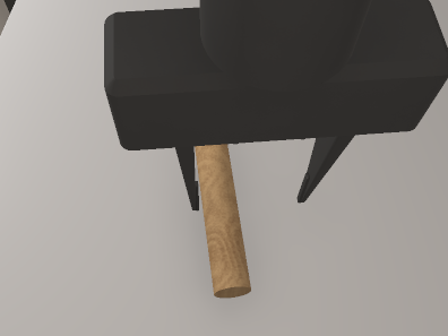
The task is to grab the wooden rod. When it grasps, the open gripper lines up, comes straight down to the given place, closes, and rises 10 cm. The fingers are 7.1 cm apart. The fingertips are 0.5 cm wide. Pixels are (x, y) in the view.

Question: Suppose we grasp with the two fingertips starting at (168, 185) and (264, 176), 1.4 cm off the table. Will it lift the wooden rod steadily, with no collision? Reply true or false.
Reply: true
